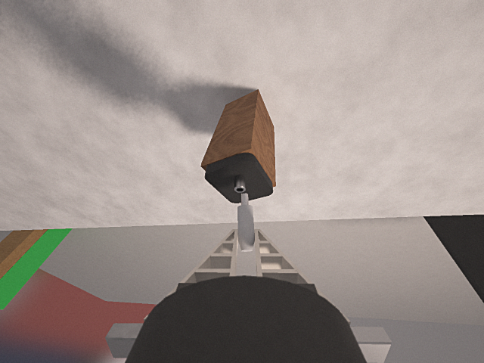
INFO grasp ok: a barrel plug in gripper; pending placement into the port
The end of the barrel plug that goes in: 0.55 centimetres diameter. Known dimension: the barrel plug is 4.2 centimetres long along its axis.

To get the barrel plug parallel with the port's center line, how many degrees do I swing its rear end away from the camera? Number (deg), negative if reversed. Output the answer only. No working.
-8
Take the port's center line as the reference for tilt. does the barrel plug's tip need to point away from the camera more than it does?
yes
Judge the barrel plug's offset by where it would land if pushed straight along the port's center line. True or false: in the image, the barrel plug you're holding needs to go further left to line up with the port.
True
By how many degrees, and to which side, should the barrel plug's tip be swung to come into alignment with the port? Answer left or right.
3 degrees, right
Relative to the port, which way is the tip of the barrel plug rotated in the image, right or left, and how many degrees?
Left, 3 degrees
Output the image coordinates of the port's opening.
(239, 189)
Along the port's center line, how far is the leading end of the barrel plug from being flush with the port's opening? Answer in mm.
4.3 mm
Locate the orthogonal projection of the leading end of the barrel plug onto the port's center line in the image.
(239, 194)
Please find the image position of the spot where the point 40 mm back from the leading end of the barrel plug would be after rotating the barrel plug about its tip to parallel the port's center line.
(244, 245)
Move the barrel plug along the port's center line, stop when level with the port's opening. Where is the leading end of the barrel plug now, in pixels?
(244, 189)
